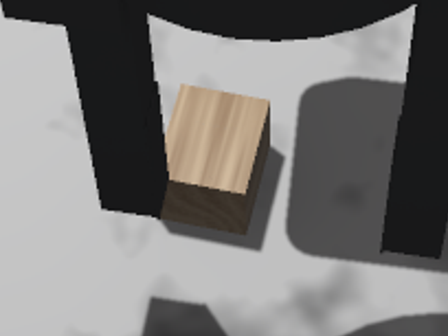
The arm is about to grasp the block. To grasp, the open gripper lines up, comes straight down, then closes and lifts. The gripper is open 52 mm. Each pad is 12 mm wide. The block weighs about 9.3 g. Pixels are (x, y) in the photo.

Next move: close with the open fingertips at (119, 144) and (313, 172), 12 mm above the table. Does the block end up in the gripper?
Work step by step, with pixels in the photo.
Way in: clear.
The fingers overlap it by 10 mm from their tips.
Width at the pads: 24 mm
Once gripped, the pads press on it head-on.
Weight: about 9.3 g
Center of mass: (213, 159), 0 mm horizontally from the middle of where it's gripped
The pads can hold that.
Answer: Yes
